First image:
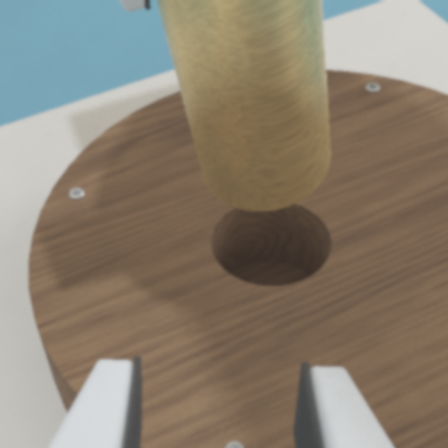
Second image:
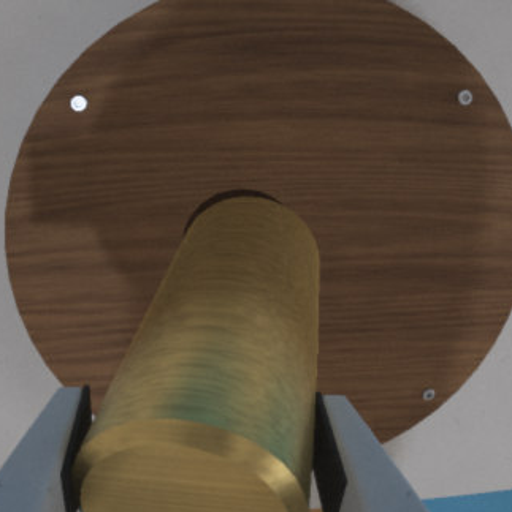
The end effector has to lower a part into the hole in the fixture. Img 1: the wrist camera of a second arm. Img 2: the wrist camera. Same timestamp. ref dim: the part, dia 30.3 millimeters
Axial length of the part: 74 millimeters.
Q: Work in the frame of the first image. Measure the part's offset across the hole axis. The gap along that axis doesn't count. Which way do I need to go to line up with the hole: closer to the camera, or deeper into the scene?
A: Closer to the camera.
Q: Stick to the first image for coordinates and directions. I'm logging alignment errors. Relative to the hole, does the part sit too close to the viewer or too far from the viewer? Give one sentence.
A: It sits too far from the viewer.
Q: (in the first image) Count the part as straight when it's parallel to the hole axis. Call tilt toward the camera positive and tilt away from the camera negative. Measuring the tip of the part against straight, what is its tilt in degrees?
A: -9°
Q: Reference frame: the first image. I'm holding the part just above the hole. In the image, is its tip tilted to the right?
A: Yes
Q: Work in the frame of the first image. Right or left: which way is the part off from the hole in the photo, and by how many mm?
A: Left, 1.8 mm
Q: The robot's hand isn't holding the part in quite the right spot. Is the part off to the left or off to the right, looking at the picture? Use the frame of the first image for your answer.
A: It's off to the left.
